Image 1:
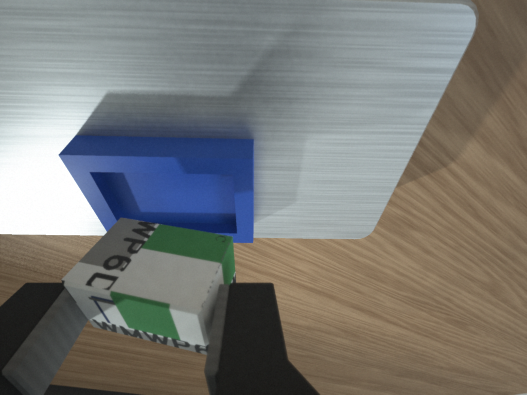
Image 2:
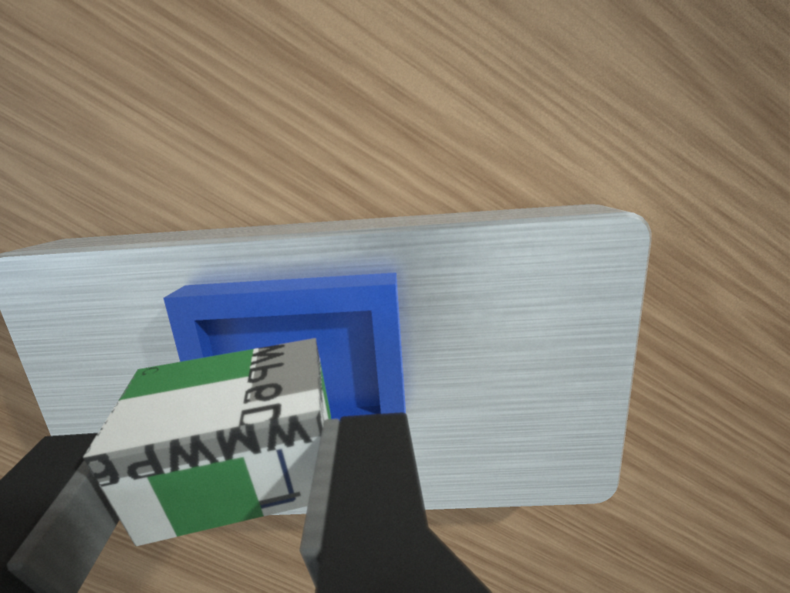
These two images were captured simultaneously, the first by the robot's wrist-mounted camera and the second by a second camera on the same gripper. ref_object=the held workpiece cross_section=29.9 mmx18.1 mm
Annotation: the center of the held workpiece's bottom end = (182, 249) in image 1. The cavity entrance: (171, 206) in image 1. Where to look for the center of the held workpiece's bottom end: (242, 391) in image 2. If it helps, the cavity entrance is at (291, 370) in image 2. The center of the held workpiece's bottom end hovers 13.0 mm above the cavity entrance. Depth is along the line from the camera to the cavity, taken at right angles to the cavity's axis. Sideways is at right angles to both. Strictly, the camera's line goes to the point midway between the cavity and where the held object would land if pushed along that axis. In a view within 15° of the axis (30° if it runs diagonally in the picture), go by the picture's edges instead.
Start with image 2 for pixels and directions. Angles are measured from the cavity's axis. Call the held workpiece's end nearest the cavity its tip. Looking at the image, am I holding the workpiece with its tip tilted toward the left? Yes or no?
Yes

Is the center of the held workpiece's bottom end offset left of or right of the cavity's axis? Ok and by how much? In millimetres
left, 5.9 mm

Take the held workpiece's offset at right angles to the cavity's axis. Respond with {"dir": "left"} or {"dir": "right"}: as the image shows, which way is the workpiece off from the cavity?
{"dir": "left"}

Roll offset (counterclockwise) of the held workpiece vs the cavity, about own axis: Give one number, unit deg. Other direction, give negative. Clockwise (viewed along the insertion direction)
1

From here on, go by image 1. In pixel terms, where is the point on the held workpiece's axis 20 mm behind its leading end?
(140, 319)

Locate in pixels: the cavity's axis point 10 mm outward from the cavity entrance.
(163, 233)

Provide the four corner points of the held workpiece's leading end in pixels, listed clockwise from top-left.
(125, 218), (231, 236), (234, 278), (141, 260)

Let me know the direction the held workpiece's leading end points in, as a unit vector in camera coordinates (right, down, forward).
[0.21, -0.59, 0.78]

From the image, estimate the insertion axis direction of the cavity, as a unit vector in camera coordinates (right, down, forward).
[0.00, -0.71, 0.70]

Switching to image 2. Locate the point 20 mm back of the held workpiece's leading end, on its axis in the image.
(224, 480)

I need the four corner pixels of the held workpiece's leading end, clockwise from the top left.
(144, 369), (312, 339), (327, 410), (175, 441)

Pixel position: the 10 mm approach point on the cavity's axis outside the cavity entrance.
(277, 395)

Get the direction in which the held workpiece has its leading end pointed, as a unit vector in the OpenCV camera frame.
[-0.20, -0.42, 0.88]

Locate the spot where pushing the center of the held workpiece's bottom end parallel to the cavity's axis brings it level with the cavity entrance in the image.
(265, 359)

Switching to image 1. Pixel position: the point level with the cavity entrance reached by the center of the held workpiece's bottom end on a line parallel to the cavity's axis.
(191, 213)

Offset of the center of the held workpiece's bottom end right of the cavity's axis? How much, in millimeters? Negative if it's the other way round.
5.9

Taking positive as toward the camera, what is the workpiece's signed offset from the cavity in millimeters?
-0.9 mm

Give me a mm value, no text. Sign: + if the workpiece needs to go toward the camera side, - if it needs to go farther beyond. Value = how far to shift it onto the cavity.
0.9
